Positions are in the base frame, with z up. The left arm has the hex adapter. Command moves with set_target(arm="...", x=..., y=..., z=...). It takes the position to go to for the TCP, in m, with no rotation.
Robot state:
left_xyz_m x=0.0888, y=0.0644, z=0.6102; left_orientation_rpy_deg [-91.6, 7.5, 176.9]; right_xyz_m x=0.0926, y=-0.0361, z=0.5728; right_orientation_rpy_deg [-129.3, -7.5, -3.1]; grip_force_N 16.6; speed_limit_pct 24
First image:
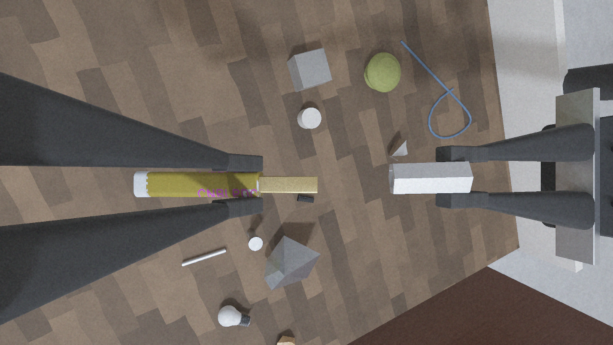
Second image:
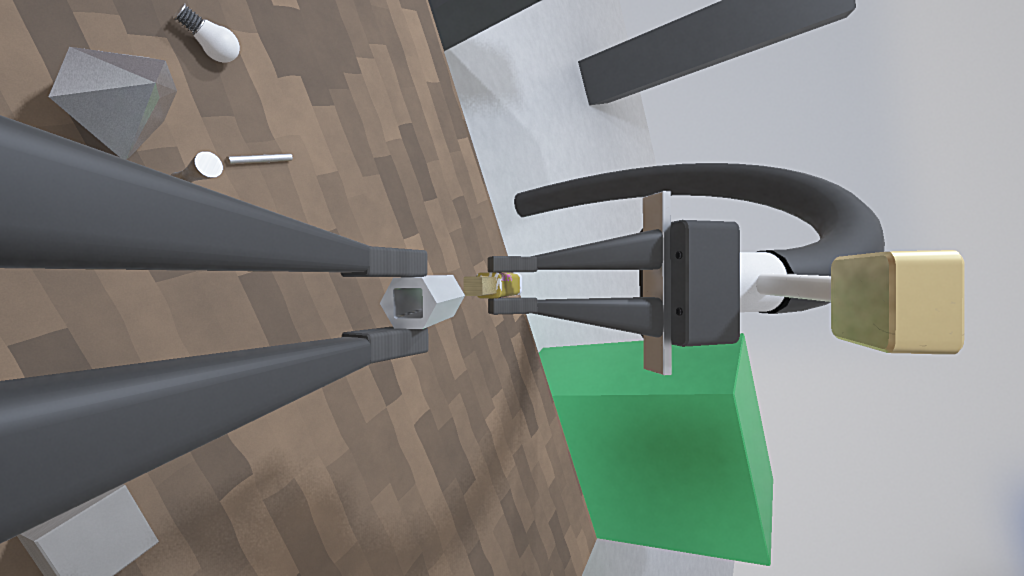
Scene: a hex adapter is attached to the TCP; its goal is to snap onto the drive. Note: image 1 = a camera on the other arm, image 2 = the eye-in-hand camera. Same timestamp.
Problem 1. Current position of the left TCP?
x=0.0888, y=0.0644, z=0.6102
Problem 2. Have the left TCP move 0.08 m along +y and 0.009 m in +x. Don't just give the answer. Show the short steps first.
Now at x=0.0888, y=0.0644, z=0.6102
Move by x=0.0090, y=0.0800, z=0.0000
x: 0.0888 + 0.0090 = 0.0978
y: 0.0644 + 0.0800 = 0.1444
z: 0.6102 + 0.0000 = 0.6102
Answer: set_target(arm="left", x=0.0978, y=0.1444, z=0.6102)
